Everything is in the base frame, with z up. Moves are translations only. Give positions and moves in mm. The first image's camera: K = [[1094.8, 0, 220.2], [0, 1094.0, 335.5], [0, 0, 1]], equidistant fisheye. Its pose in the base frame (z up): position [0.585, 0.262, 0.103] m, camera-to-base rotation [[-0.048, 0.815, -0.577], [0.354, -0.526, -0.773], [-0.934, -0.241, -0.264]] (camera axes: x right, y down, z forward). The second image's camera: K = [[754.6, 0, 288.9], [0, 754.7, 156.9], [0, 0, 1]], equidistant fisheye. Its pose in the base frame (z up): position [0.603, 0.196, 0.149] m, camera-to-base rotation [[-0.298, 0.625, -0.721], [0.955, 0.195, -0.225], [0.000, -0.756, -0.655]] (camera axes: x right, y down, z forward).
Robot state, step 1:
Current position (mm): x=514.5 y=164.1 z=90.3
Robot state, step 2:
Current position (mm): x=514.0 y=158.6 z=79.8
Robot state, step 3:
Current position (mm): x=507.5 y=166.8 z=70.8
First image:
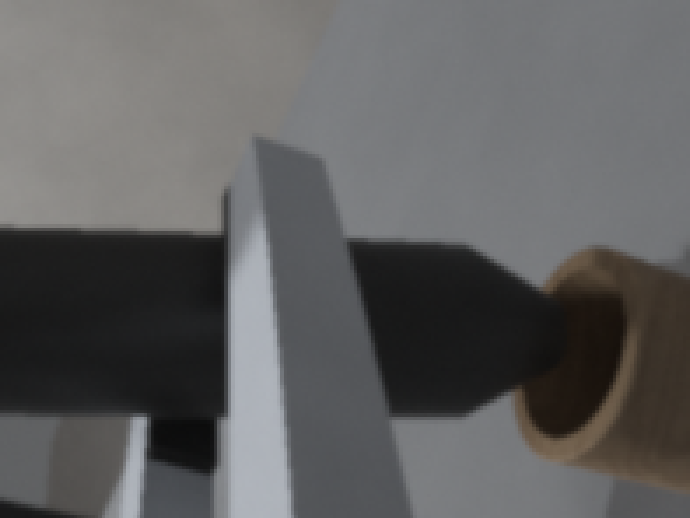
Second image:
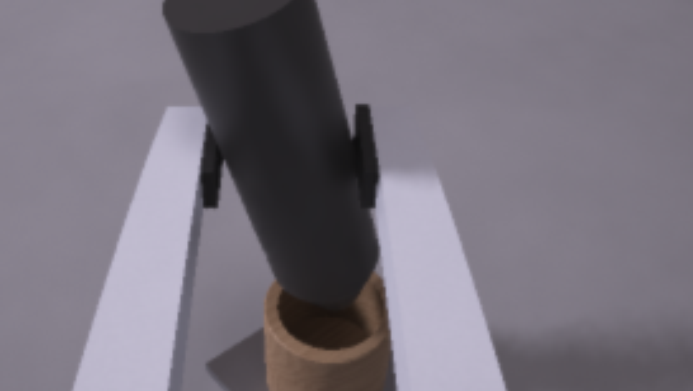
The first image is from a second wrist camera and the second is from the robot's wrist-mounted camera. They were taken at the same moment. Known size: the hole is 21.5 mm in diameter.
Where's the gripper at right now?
x=507.5 y=166.8 z=70.8
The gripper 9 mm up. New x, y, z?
x=507.5 y=166.8 z=79.8
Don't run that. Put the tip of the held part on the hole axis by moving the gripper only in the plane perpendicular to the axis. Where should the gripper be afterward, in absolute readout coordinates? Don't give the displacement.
x=508.5 y=165.7 z=70.8
